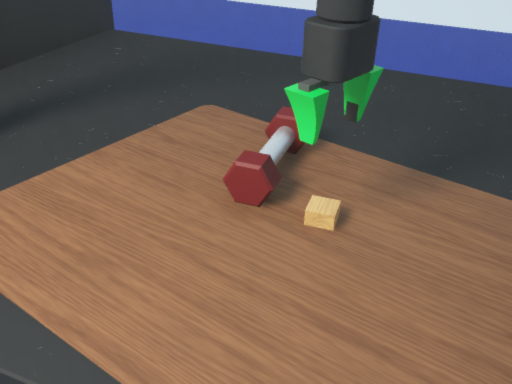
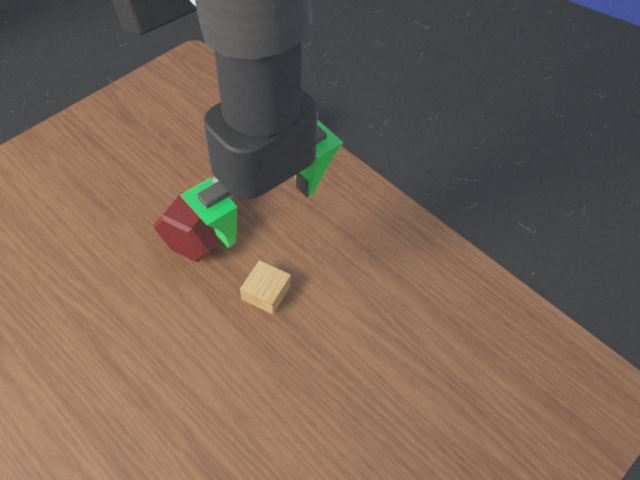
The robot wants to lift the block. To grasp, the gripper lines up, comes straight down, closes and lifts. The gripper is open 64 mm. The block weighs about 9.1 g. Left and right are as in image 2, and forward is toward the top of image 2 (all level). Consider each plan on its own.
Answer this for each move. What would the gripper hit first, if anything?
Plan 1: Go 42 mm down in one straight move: Nothing
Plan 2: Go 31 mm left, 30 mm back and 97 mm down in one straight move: The block
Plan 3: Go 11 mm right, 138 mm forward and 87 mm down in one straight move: The dumbbell
